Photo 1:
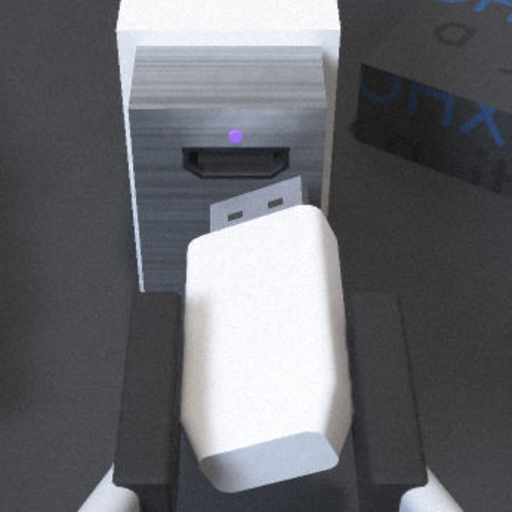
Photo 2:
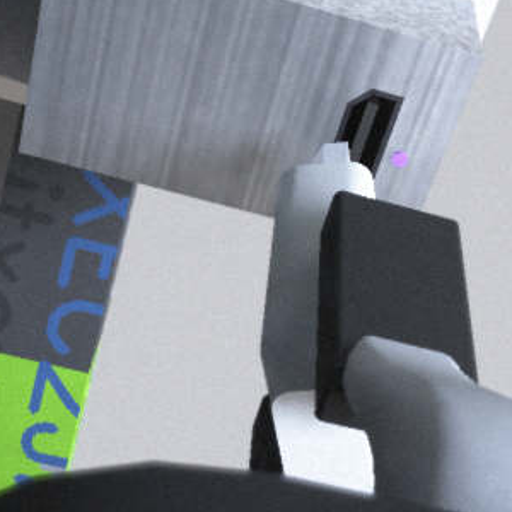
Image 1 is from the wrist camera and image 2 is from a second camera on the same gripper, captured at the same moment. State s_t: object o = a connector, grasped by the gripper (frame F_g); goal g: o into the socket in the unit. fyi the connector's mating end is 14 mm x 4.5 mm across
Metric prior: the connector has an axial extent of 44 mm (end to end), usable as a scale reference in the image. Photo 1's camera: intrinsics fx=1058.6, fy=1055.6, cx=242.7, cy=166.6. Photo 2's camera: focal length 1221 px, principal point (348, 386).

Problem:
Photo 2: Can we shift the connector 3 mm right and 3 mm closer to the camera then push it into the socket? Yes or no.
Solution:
No. Roll the connector 23.5° clockwise, as seen from its tail end. Then make that move, and slide it straight in.

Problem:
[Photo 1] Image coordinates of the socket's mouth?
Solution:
(236, 163)

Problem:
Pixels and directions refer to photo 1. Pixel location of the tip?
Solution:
(260, 199)

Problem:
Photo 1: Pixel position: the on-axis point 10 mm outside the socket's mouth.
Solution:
(235, 208)

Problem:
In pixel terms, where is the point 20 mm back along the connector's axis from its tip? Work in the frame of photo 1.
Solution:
(263, 303)

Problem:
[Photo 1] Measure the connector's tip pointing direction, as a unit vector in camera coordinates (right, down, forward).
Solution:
[-0.01, -0.65, 0.76]

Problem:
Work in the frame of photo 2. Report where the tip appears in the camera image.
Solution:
(335, 194)

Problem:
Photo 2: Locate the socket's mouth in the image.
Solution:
(359, 147)

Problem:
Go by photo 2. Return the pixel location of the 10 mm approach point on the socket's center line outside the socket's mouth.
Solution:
(359, 191)

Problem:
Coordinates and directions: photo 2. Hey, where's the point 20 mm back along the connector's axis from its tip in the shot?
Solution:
(330, 295)

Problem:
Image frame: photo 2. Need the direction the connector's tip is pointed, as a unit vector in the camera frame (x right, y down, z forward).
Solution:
[0.02, -0.65, 0.76]

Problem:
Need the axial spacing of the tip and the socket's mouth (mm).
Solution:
6

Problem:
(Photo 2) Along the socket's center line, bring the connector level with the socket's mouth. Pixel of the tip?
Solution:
(335, 168)

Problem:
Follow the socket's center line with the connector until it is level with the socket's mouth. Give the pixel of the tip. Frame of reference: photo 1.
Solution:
(260, 172)

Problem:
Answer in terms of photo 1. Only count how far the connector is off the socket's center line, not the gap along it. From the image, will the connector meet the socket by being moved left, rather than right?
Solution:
Yes

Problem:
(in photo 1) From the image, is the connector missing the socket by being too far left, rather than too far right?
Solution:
No

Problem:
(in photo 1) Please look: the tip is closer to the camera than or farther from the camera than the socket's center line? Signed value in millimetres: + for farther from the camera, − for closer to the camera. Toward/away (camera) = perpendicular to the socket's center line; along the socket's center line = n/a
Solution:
2

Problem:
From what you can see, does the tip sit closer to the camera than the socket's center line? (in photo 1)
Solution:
No
